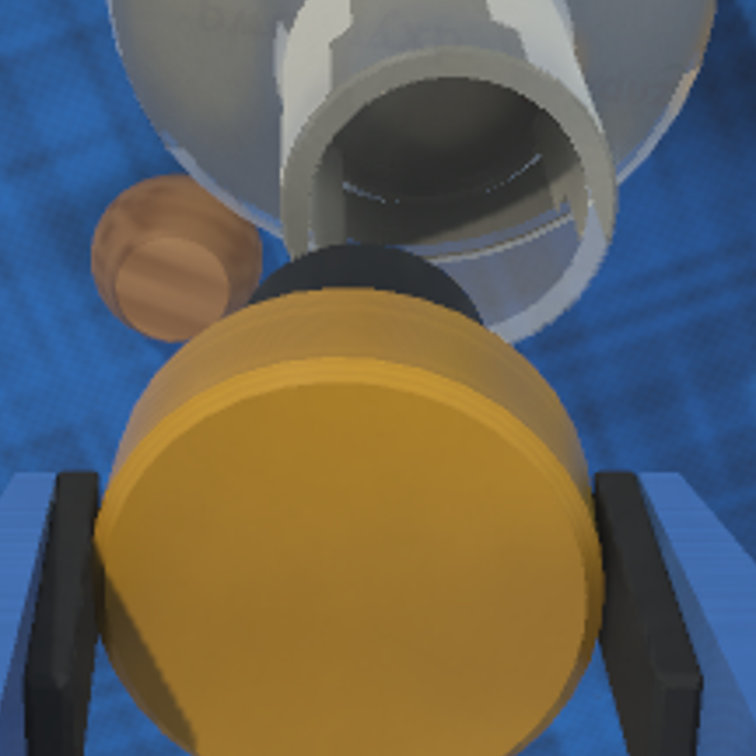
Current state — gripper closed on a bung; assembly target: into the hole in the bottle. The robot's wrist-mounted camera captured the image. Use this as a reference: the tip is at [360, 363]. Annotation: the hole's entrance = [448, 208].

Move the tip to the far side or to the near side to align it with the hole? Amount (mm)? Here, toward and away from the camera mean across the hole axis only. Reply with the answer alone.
4.8 mm to the near side
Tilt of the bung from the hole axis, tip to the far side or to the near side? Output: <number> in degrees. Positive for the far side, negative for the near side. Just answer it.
2
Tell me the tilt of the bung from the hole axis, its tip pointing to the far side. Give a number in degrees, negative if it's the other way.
2
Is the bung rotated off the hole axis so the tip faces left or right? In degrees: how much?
3° right
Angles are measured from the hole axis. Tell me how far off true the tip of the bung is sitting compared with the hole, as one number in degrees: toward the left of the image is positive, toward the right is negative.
-3°
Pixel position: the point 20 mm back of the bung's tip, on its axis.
[350, 506]
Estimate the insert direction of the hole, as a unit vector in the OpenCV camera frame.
[0.02, -0.38, 0.93]
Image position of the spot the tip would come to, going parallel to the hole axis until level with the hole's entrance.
[355, 276]
